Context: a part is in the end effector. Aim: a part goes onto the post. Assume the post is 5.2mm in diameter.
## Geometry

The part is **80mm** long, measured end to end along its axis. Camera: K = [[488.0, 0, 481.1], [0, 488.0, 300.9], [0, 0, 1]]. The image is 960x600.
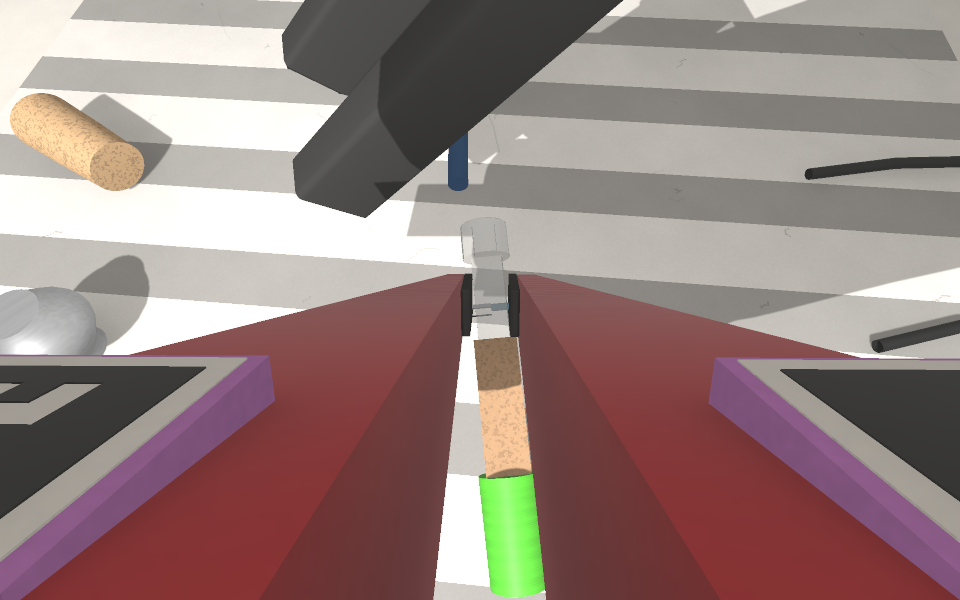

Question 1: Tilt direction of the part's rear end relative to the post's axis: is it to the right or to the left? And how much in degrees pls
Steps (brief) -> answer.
Leading end at (482, 225)
50 mm back along its center line: (504, 436)
If it were straight, that would be at (488, 433)
The difference has a component of 18.8 px to the right
At about 4.75 px/mm, that's 18.8 / 4.75 = 4.0 mm
Its rear end leans asin(4.0 / 50) = 5° that way, so its leading end points to the left
So: right, 5°
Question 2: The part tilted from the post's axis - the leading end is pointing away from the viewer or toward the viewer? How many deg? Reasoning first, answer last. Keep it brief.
If it were straight, the part would be seen about 55° from end-on
It's seen about 69° from end-on
Its rear end leans 69 - 55 = 14° away from the viewer, so its leading end points toward the viewer
So: toward, 14°
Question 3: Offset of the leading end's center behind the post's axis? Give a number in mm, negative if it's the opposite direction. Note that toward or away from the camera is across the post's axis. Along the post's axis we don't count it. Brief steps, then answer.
Leading end at (482, 225), post at (458, 184)
Gap along the axis ≈ 11.8 mm
Pushed straight on, it lands at (482, 187)
Its miss has a component of 3.4 px away from the viewer
Scale that way ≈ 2.6 px/mm
Offset = 3.4 / 2.6 = 1.3 mm
So: 1.3
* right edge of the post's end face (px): (468, 184)
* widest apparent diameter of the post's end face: 20 px
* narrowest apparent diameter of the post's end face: 13 px
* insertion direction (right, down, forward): [-0.02, -0.89, 0.45]
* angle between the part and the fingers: 62°
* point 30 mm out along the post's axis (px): (457, 289)
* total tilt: 15°
